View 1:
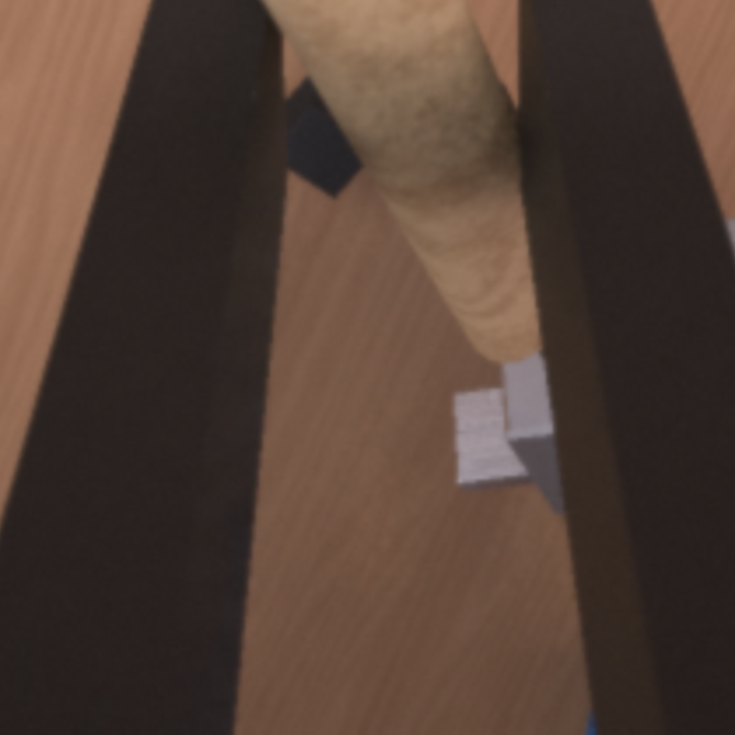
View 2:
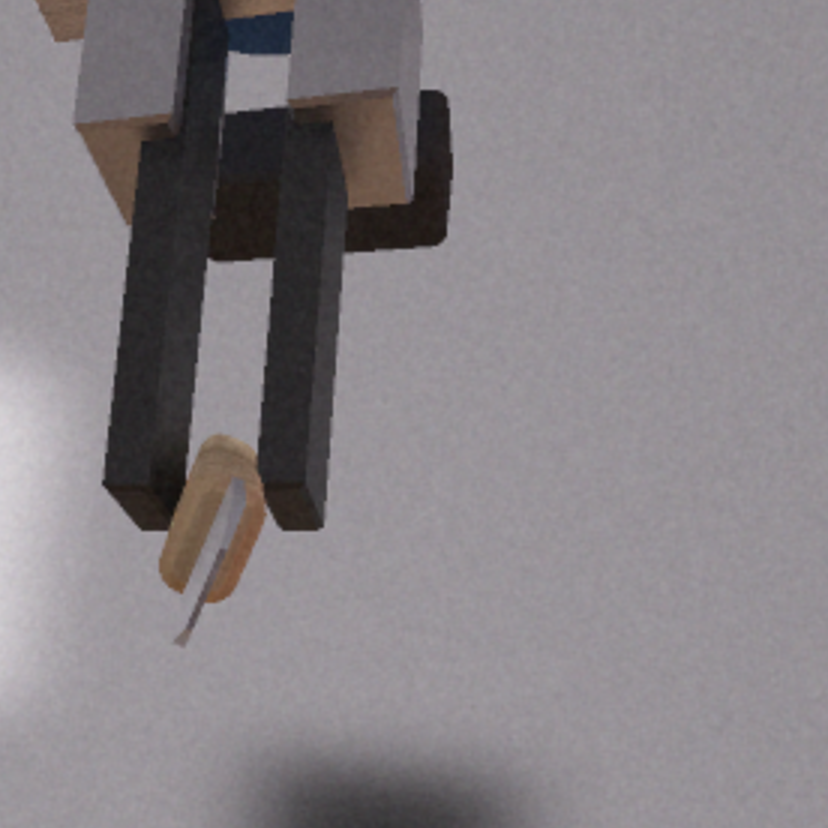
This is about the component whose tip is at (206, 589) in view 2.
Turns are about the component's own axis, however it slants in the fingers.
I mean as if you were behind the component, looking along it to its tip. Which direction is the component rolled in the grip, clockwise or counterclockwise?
counterclockwise

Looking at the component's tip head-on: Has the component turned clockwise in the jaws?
yes

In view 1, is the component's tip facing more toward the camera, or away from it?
away

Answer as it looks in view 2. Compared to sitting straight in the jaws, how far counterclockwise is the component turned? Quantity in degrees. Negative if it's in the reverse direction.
-25.1
